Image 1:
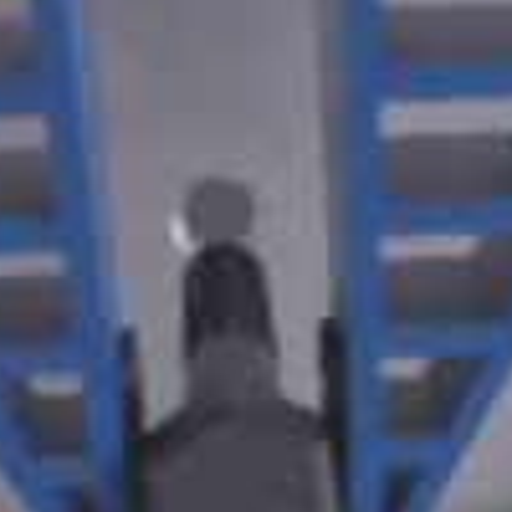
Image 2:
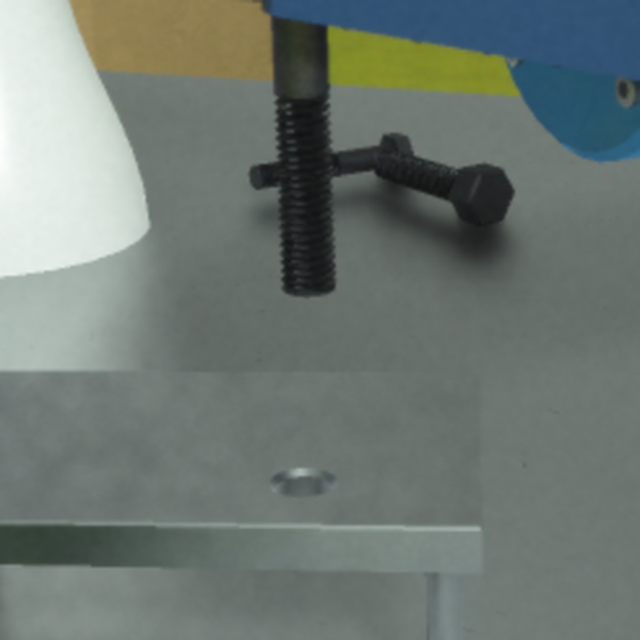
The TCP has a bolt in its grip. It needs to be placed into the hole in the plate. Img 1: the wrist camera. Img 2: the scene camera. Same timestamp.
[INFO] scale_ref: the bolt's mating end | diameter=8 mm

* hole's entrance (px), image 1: (219, 223)
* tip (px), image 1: (224, 281)
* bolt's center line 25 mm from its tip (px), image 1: (230, 367)
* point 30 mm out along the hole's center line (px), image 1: (226, 303)
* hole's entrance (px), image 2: (303, 482)
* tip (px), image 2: (309, 289)
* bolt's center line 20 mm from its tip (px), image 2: (304, 152)
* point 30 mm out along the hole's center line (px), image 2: (296, 287)
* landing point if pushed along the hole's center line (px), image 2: (315, 480)
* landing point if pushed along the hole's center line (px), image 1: (218, 205)
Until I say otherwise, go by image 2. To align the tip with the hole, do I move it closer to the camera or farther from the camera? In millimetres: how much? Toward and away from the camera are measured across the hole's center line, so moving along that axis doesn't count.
0.6 mm closer
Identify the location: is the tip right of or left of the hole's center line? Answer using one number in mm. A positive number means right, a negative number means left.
1.8
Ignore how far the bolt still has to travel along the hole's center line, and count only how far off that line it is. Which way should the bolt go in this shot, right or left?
It should go left.
